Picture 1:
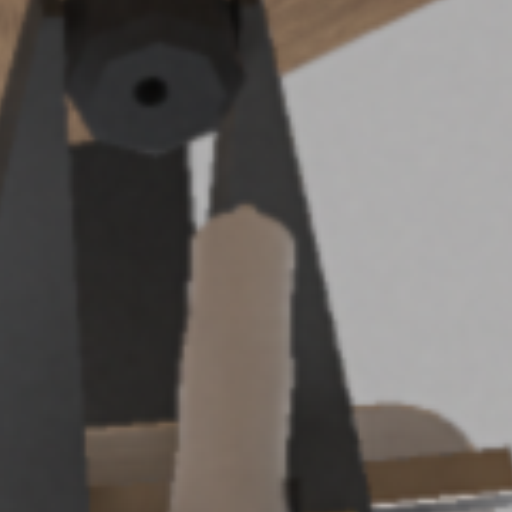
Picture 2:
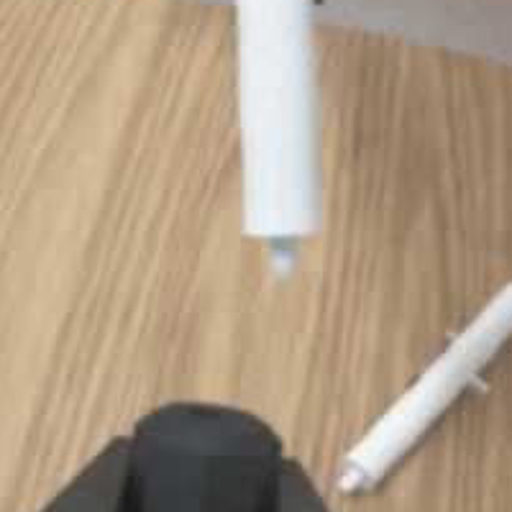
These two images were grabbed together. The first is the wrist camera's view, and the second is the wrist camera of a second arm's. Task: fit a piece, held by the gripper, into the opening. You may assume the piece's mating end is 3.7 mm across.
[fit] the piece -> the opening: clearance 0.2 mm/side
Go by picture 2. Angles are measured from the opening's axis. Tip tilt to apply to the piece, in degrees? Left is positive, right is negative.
+10°
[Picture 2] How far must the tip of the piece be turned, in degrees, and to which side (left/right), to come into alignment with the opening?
10 degrees, left
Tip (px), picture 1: (245, 211)
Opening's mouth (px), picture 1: (150, 92)
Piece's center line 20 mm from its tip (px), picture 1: (237, 360)
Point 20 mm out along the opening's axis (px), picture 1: (169, 217)
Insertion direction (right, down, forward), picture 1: [-0.18, -0.71, 0.68]
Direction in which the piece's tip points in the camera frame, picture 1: [-0.01, -0.71, 0.70]
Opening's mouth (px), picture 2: (205, 414)
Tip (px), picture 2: (285, 275)
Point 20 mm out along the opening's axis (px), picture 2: (226, 261)
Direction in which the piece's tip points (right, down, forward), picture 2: [0.03, 0.99, 0.15]
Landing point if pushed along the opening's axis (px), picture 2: (264, 422)
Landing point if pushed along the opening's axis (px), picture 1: (221, 91)
